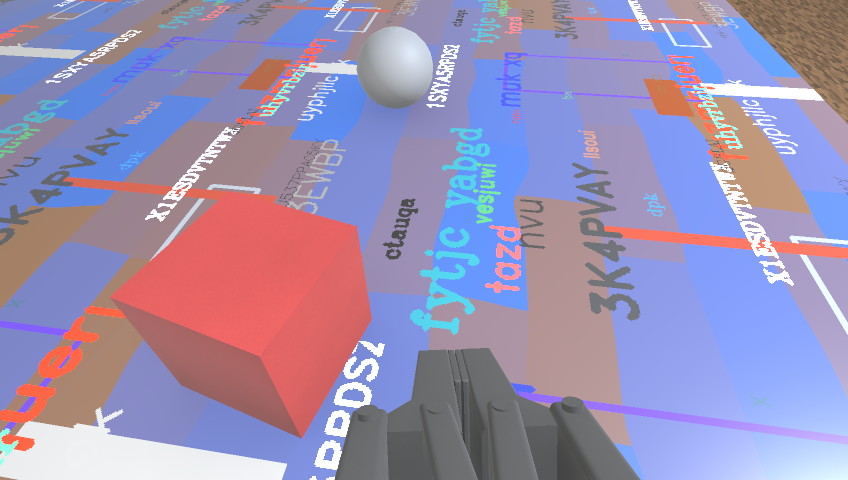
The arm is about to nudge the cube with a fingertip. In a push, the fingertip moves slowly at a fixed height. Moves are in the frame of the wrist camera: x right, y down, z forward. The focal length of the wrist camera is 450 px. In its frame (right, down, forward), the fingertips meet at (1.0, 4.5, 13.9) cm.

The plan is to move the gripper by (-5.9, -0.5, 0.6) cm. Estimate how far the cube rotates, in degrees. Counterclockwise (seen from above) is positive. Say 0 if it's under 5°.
-29

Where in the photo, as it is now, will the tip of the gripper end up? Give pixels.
(269, 362)
